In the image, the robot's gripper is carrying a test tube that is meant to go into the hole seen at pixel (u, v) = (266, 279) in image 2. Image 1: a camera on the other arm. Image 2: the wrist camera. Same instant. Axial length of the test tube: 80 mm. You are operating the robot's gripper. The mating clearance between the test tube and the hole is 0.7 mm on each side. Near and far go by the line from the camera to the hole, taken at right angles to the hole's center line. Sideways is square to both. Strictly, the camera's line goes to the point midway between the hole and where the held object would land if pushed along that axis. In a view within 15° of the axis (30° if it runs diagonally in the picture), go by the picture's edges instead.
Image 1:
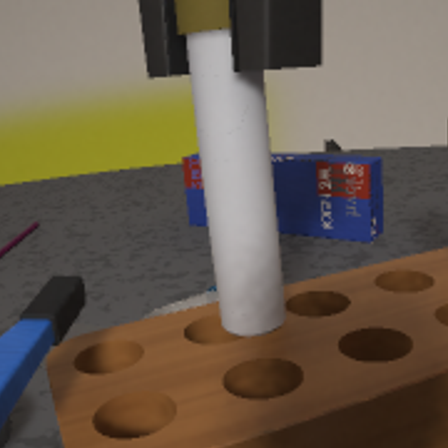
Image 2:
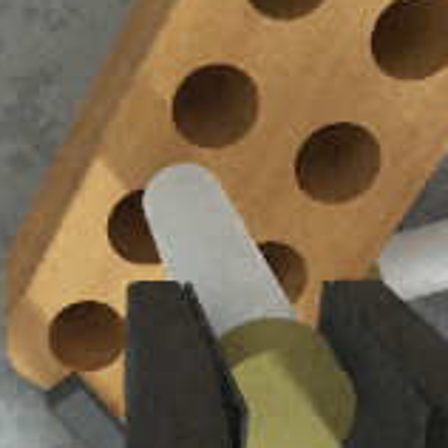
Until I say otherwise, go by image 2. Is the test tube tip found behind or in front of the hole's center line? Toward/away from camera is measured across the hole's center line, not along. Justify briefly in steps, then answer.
Image 2: leading end at (182, 198), hole at (266, 279)
Image 1: leading end at (254, 323), hole at (263, 377)
Let g be the gap along the axis, d the offset away from image 2's camera, and s the offset to the right in image 2
s ≈ -6.9 mm
In image 2 it looks -22.7 mm out along the axis: 0.47 g + 0.88 d + 0.03 s = -22.7
In image 1 it looks 13.8 mm out along the axis: 0.87 g - 0.49 d - 0.11 s = 13.8
Solving: g = 0.5 mm, d = -25.8 mm
Answer: In front

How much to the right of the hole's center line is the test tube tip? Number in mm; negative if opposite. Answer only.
-6.9
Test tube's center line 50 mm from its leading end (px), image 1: (231, 123)
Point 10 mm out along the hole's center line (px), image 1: (259, 335)
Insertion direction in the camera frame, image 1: [0.06, 0.92, 0.40]
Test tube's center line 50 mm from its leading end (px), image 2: (233, 309)
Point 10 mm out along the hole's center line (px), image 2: (278, 299)
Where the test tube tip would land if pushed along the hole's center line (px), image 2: (181, 197)
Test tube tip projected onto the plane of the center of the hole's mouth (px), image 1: (254, 325)
